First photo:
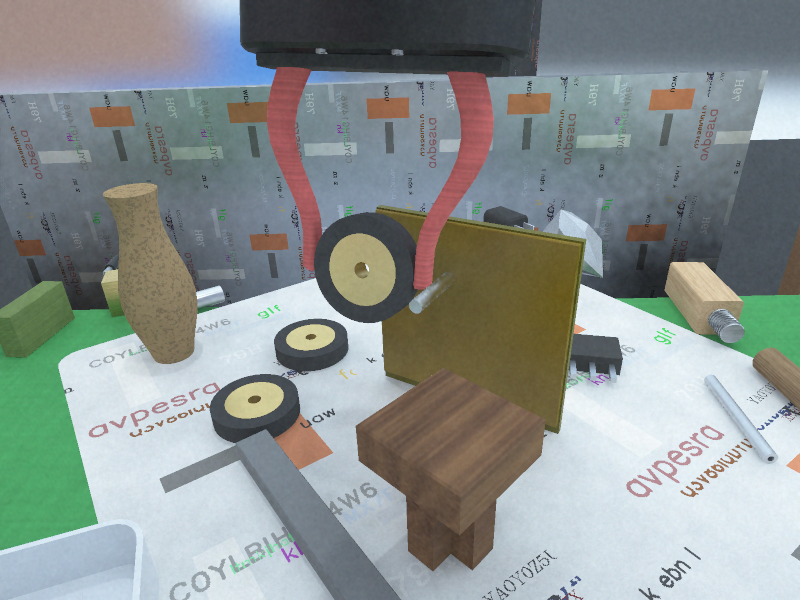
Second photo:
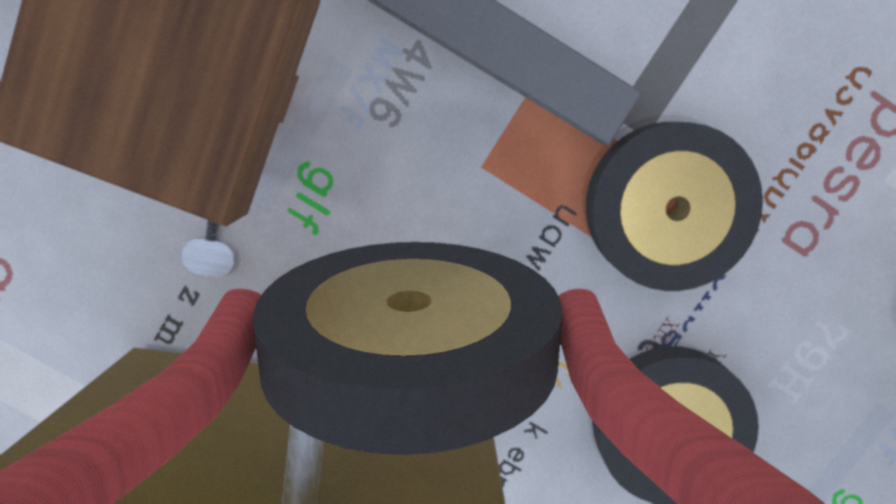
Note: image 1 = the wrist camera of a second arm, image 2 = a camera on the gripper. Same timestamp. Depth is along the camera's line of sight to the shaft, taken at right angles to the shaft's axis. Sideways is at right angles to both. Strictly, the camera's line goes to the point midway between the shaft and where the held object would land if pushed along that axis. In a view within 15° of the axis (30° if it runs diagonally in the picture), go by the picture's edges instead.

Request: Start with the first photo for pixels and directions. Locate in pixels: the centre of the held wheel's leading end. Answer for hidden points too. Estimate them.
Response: (372, 265)
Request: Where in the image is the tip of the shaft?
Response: (415, 306)
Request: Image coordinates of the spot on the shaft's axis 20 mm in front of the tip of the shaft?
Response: (394, 324)
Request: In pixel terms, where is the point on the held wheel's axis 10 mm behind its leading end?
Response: (363, 269)
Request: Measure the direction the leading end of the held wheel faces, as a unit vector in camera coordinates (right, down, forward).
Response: [0.38, -0.25, 0.89]
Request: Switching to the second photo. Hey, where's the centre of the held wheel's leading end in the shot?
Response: (410, 361)
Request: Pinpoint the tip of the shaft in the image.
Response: (317, 345)
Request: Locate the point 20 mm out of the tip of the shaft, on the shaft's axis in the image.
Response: (328, 251)
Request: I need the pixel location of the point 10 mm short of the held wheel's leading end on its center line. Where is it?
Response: (409, 311)
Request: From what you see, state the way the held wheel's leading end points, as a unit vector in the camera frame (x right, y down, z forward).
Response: [0.00, 0.91, 0.40]
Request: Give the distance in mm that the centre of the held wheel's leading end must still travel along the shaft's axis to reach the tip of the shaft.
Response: 7.2 mm
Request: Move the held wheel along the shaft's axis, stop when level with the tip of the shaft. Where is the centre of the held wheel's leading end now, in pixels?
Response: (405, 398)
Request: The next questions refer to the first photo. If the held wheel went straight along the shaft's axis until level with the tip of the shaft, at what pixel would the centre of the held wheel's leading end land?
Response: (380, 260)
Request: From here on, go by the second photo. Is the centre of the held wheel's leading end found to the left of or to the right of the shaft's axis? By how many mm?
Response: right, 17.9 mm
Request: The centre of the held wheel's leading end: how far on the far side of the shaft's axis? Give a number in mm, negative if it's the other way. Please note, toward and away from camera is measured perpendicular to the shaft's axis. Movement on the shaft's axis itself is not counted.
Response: -22.7
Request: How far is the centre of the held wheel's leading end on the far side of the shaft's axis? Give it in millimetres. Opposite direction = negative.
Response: -22.7
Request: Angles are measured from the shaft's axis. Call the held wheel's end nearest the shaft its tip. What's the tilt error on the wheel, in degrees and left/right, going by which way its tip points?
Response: 9° right
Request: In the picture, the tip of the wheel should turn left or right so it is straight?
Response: left
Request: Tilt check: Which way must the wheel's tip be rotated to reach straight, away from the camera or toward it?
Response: The tip must be rotated 12° toward the camera.
